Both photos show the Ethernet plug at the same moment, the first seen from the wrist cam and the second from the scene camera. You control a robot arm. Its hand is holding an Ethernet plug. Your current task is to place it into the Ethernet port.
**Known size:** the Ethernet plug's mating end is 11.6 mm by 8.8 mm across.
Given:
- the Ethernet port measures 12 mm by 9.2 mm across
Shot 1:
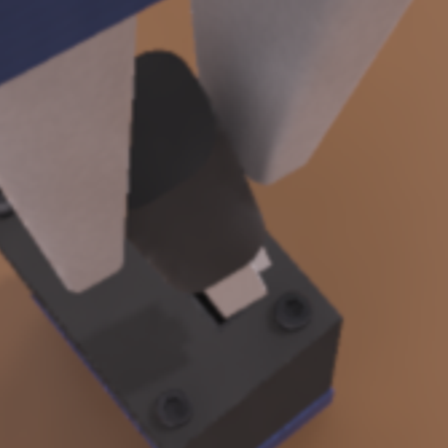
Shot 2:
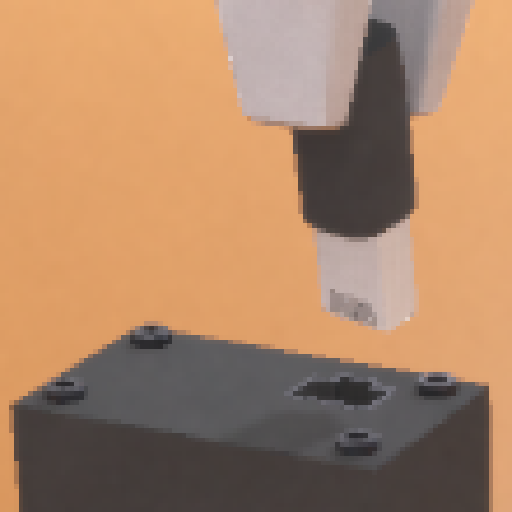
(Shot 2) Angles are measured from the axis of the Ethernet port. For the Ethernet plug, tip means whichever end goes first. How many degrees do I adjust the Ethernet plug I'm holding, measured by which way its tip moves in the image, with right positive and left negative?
-4°
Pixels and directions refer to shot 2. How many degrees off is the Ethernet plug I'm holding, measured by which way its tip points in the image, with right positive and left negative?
4°
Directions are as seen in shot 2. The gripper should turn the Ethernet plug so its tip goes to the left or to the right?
So the tip goes to the left.
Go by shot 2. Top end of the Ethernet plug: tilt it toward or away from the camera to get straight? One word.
away
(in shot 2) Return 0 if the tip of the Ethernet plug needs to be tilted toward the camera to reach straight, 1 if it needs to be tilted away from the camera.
0
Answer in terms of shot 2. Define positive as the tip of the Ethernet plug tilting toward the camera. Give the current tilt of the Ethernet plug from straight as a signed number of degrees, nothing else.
-10
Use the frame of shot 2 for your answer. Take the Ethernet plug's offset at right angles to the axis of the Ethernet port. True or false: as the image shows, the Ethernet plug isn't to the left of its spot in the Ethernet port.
True
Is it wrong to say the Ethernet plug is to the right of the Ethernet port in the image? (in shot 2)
No
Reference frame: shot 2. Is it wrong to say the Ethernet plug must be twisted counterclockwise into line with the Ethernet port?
No
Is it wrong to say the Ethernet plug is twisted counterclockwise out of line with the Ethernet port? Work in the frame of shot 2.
Yes
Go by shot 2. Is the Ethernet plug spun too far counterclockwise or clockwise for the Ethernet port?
Clockwise
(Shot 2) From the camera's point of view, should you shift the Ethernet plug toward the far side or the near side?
The far side
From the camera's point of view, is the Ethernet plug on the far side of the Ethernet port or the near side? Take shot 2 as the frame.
The near side
